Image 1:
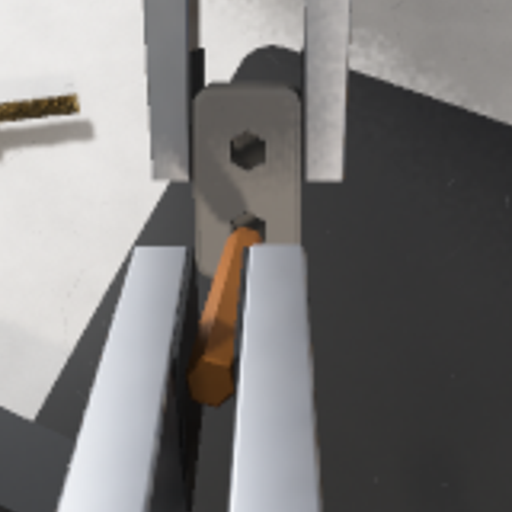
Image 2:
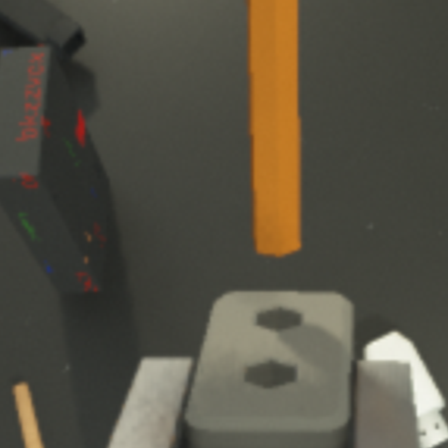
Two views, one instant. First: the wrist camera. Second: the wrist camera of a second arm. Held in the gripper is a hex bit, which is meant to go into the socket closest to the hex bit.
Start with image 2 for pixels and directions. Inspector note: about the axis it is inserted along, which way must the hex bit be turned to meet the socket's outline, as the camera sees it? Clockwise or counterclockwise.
clockwise

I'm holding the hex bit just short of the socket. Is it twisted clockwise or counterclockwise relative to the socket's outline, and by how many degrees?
Counterclockwise, 13 degrees.

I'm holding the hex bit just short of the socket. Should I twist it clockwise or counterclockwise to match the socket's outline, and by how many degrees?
Clockwise, 13 degrees.
